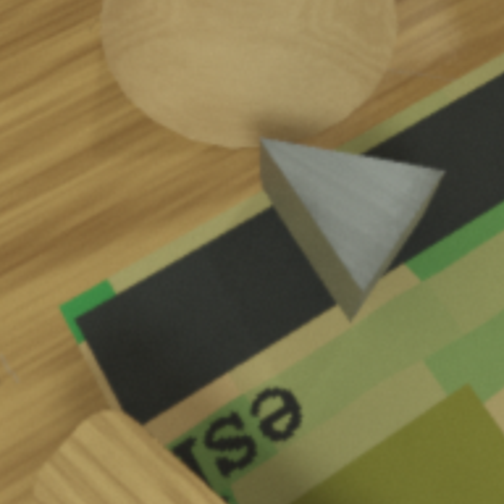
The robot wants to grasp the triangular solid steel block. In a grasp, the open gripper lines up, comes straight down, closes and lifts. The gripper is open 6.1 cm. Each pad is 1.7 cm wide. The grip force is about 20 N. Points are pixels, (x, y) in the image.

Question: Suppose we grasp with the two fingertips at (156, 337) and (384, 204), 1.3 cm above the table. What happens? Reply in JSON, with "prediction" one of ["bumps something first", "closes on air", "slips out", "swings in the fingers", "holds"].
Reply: {"prediction": "bumps something first"}
